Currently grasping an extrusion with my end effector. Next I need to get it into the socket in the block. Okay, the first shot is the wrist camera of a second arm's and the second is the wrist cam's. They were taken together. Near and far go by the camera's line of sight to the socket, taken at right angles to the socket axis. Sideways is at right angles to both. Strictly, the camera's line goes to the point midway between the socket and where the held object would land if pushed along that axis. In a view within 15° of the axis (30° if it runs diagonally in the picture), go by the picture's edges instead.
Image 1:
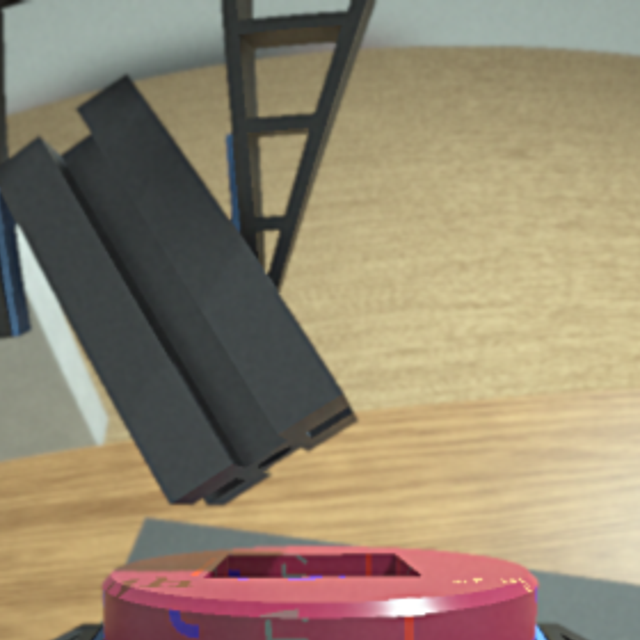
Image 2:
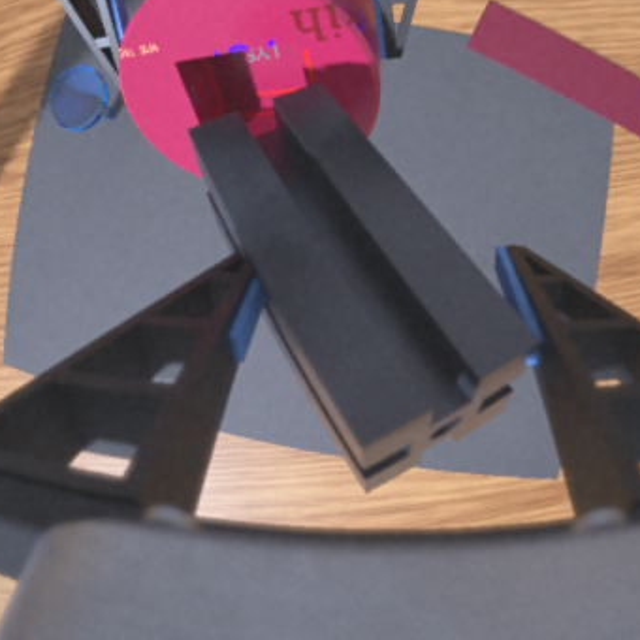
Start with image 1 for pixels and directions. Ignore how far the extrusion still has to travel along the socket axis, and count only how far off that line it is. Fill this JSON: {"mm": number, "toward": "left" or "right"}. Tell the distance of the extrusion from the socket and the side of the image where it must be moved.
{"mm": 6.0, "toward": "right"}

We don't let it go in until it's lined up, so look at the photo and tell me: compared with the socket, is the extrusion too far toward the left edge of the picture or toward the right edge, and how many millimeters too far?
Toward the left edge, 6.0 mm

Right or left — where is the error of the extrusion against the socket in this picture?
Left

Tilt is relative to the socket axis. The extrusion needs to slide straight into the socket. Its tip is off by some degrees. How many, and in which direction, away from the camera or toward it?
8 degrees, toward the camera.

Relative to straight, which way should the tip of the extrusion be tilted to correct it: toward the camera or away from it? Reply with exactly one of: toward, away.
away

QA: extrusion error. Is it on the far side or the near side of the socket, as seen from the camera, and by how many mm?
Far side, 3.0 mm

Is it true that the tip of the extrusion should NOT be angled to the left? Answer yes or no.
no
